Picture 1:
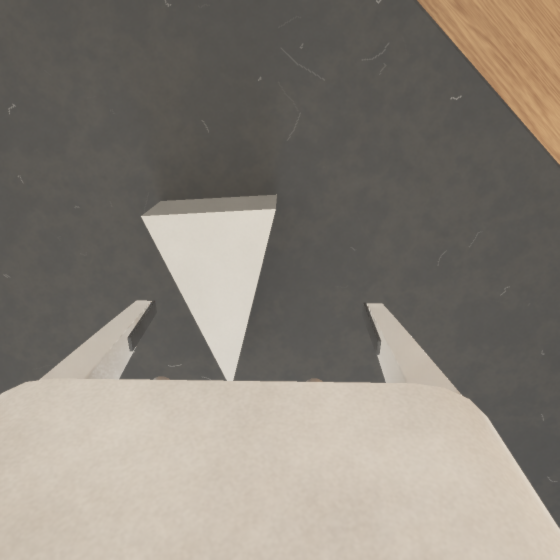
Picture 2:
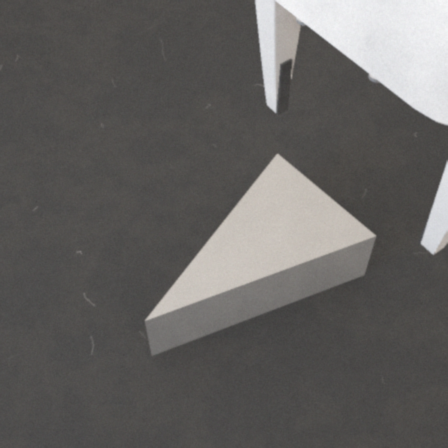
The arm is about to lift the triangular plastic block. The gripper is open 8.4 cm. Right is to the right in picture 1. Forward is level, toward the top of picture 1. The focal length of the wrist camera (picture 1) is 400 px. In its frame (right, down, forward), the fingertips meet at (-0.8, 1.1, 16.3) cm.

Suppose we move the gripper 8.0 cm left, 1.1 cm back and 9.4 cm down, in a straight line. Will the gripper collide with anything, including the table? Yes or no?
Yes

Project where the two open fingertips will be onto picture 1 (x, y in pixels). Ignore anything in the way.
(77, 253) and (209, 254)

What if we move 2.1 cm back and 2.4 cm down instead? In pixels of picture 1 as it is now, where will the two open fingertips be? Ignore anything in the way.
(176, 321) and (350, 323)

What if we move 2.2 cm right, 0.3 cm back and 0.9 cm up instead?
(206, 322) and (422, 325)

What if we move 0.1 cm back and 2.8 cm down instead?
(174, 281) and (351, 283)

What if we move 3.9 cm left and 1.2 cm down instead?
(75, 293) and (267, 295)

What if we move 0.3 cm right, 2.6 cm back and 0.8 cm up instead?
(164, 370) and (366, 373)

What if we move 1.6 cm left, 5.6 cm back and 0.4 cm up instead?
(134, 418) and (318, 421)

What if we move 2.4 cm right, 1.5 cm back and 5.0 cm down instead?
(232, 288) and (389, 290)

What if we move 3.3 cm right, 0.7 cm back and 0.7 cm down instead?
(238, 312) and (434, 314)
